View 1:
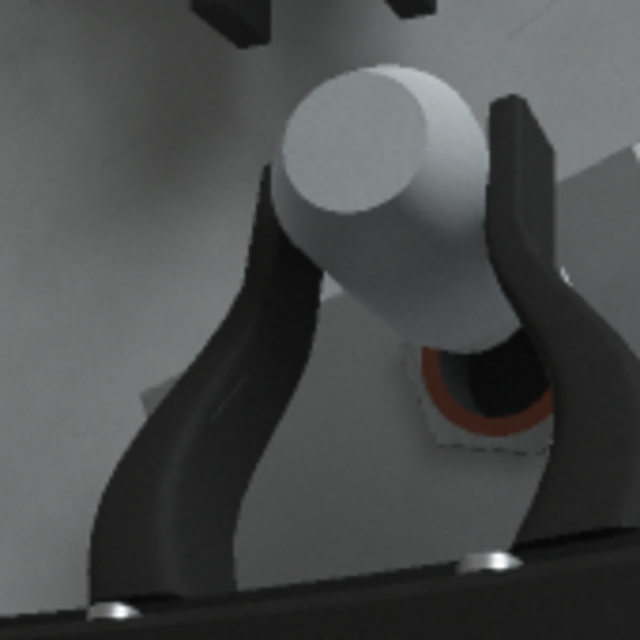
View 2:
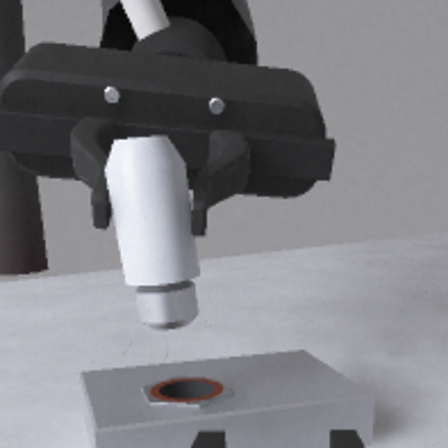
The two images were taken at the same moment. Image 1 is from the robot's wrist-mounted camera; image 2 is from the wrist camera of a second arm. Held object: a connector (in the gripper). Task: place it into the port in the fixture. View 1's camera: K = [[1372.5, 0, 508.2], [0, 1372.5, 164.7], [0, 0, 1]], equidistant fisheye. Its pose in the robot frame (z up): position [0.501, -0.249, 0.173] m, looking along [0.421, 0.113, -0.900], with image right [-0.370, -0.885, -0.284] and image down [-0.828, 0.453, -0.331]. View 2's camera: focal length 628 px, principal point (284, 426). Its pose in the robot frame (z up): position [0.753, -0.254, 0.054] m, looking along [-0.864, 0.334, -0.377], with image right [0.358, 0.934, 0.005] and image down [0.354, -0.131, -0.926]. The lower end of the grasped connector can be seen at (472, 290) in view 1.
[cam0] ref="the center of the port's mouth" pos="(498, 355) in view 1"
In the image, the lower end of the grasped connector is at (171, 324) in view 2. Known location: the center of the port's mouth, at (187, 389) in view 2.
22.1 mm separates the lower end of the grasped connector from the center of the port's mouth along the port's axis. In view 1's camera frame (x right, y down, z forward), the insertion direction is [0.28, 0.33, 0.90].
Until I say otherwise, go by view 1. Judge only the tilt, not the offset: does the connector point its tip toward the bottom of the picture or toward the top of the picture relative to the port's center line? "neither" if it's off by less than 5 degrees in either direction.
neither
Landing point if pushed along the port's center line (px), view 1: (519, 328)
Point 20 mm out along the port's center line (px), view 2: (183, 328)
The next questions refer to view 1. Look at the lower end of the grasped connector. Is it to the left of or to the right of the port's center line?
Right
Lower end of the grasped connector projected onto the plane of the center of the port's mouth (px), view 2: (175, 393)
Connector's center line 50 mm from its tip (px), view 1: (359, 147)
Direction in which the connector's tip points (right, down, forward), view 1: [0.19, 0.36, 0.91]
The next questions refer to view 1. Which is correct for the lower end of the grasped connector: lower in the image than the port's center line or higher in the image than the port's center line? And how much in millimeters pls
Higher, 4 mm
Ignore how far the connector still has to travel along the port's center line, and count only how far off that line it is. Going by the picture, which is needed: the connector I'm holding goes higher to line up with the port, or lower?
lower
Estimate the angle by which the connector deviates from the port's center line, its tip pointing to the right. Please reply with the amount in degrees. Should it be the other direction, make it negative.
-5
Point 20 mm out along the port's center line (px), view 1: (454, 324)
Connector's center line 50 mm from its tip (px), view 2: (141, 145)
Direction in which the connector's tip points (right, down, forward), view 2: [0.09, 0.92, 0.39]
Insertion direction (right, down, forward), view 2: [-0.01, 0.93, 0.38]
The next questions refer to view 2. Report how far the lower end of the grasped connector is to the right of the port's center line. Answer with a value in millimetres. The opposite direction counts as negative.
-4
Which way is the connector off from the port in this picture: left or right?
left
